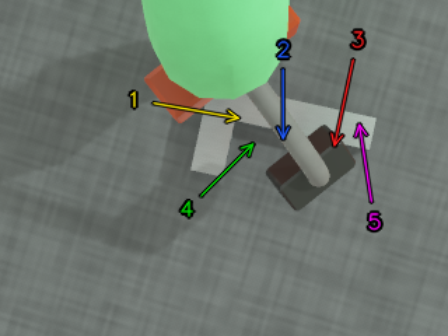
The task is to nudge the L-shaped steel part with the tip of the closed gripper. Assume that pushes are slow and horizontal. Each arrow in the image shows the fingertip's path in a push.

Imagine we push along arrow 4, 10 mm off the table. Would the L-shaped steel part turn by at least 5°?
No.
